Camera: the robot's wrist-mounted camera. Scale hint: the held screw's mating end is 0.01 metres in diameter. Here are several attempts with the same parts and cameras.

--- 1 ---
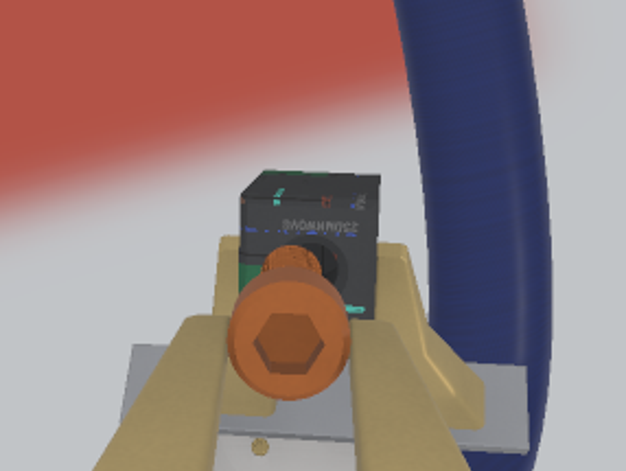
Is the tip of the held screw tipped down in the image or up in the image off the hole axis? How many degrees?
0°
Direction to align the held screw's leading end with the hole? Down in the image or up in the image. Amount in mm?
down, 5.0 mm

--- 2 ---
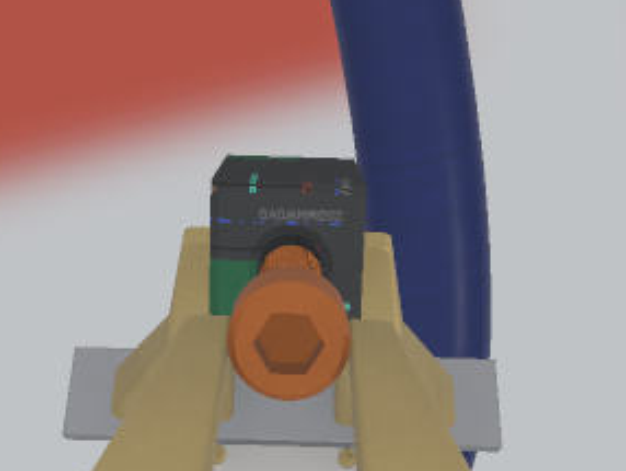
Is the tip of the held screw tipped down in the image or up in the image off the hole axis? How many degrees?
0°
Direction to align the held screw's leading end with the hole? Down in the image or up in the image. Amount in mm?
down, 0.1 mm

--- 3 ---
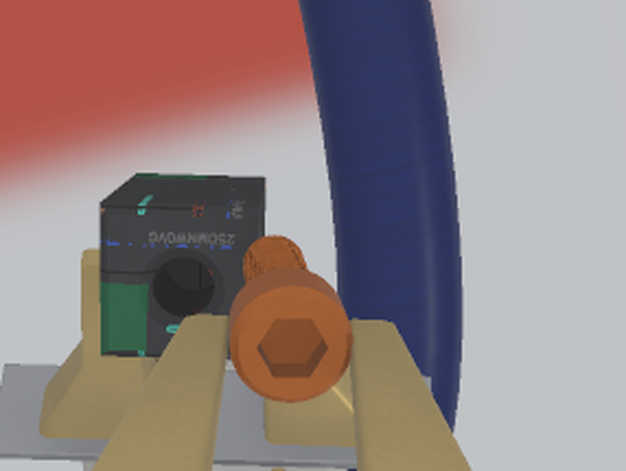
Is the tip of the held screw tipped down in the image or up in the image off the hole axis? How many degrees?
up, 4°
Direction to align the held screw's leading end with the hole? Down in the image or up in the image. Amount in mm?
down, 5.0 mm

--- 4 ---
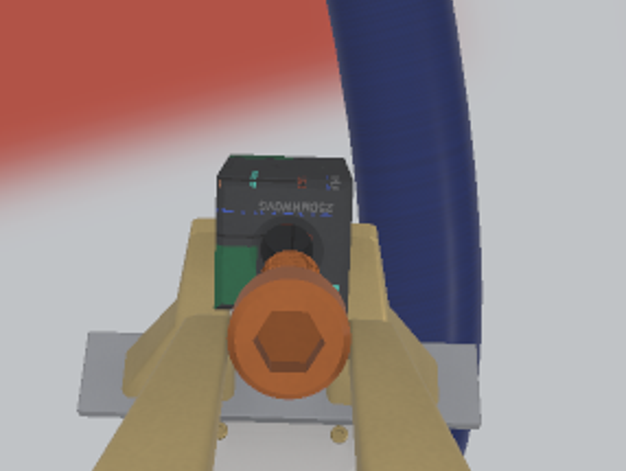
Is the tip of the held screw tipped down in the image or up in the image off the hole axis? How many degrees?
down, 2°
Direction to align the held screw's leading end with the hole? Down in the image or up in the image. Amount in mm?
down, 1.4 mm

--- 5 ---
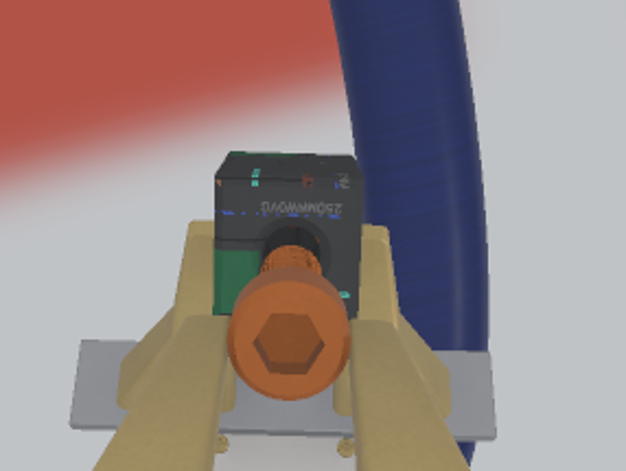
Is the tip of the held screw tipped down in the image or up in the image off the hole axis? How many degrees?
0°
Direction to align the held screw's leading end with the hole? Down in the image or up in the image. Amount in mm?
0.0 mm

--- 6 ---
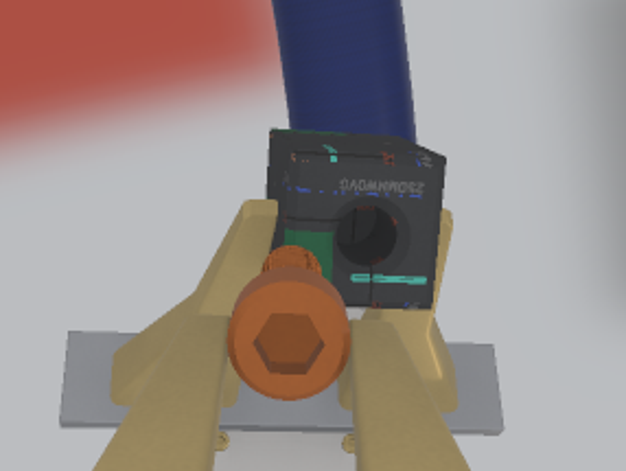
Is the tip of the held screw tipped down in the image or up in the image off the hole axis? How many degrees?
0°
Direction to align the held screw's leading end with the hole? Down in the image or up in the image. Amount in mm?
up, 5.2 mm
